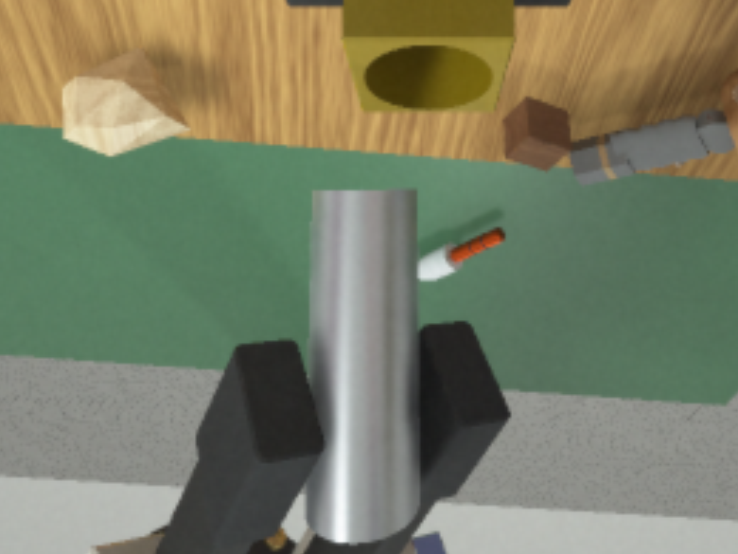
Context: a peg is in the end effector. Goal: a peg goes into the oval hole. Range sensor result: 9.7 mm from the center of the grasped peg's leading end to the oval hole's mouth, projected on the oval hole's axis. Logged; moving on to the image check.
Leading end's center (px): [365, 189]
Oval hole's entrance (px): [428, 81]
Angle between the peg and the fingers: 48 deg
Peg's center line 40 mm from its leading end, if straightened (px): [357, 453]
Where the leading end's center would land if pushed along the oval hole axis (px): [367, 134]
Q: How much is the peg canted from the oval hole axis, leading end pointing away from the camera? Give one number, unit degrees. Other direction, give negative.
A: -9
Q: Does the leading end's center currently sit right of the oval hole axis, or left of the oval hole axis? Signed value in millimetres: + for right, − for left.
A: -9.7
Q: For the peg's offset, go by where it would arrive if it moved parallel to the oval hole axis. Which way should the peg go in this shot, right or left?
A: It should go right.
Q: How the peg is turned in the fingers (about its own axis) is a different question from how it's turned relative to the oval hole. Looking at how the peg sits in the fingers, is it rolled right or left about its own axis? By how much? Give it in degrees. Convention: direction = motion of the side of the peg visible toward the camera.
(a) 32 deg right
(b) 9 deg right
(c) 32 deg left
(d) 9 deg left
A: c
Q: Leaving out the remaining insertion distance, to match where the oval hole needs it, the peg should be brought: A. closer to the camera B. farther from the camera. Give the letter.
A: A
